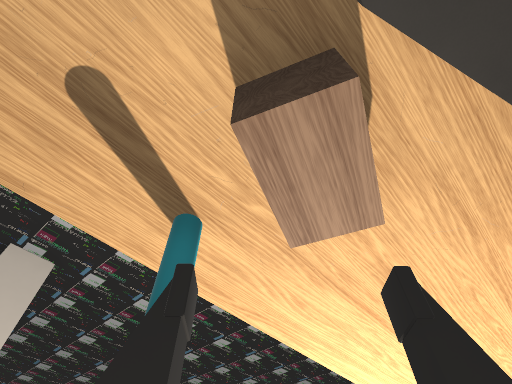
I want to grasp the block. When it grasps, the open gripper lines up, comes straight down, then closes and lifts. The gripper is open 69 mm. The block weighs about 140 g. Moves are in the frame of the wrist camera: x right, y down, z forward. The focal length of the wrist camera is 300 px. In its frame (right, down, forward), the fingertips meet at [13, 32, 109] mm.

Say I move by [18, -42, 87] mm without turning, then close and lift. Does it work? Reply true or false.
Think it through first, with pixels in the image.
Open fingertips: [250, 174] and [356, 176]
Their height above the table: 11 mm
Way in: a finger hits the block at [370, 223].
Answer: false

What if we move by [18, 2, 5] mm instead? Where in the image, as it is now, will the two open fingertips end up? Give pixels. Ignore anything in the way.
[246, 278] and [426, 280]

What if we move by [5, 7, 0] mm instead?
[210, 296] and [399, 298]

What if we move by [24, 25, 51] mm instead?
[259, 296] and [388, 297]

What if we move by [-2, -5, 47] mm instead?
[211, 242] and [343, 243]

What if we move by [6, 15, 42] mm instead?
[226, 283] and [362, 285]

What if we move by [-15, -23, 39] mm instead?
[181, 207] and [321, 209]

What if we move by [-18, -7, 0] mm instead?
[147, 257] and [337, 259]

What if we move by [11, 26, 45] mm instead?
[235, 304] and [368, 305]
